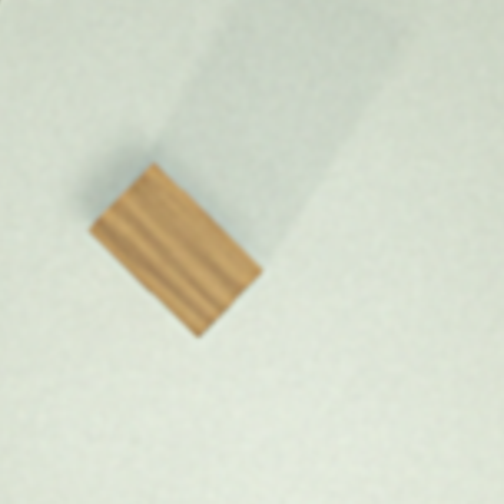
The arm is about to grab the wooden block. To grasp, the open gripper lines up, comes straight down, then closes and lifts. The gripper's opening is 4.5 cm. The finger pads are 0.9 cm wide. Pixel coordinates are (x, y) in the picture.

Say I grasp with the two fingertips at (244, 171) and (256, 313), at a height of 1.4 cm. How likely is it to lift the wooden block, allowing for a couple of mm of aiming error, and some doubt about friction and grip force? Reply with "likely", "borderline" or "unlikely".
unlikely
